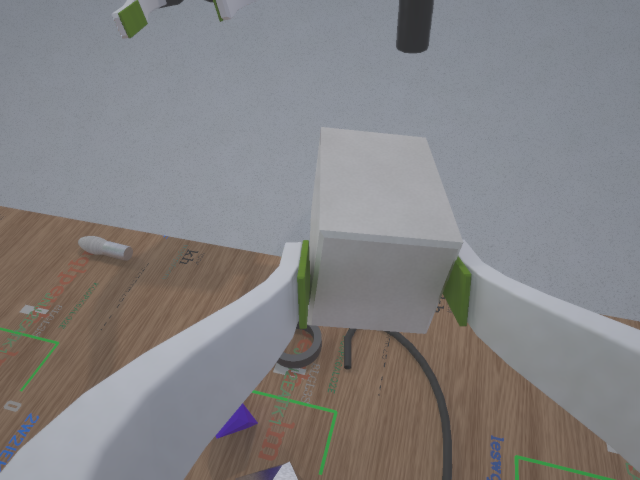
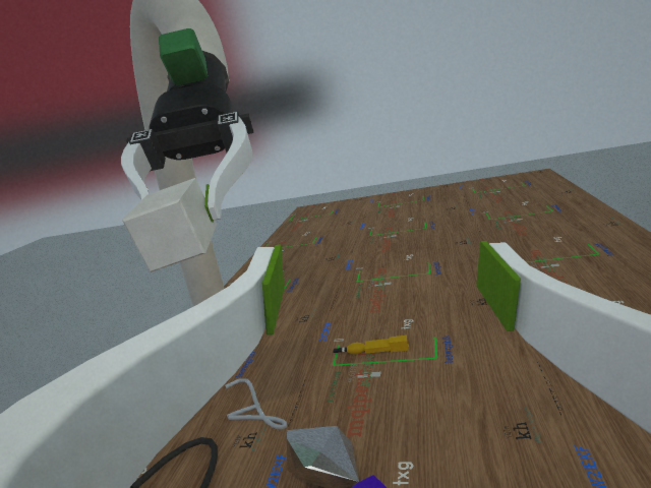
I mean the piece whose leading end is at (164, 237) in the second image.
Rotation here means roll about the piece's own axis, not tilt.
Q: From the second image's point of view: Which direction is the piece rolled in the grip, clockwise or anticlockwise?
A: Anticlockwise
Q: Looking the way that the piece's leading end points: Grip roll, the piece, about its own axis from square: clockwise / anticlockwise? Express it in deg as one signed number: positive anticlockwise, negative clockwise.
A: -8
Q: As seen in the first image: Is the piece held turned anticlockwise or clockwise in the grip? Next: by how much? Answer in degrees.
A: Clockwise, 8°
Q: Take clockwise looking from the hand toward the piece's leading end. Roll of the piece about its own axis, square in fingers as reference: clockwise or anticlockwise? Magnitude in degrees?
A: Clockwise, 8°
